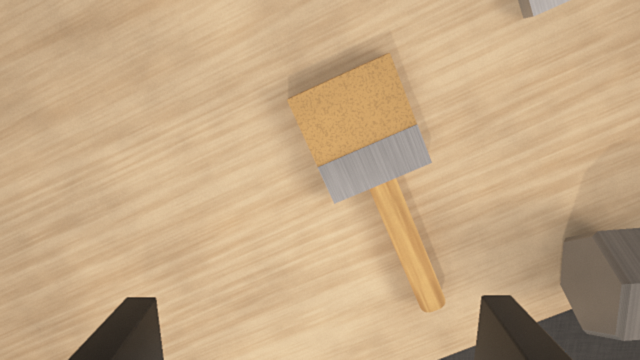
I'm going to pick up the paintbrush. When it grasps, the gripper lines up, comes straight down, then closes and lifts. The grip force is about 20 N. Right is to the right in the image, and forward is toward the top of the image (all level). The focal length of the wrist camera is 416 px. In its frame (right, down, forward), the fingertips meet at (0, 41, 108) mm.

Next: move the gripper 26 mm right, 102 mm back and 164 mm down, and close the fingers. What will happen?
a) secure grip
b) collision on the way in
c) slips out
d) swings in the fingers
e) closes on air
b

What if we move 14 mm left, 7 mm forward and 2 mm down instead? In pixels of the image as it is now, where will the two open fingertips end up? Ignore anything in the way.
(106, 309) and (422, 307)

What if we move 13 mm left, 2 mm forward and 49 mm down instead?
(173, 249) and (393, 248)

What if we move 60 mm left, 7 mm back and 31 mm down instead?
(17, 295) and (261, 294)

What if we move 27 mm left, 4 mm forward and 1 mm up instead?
(50, 328) and (373, 326)

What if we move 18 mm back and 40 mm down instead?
(206, 310) and (431, 309)
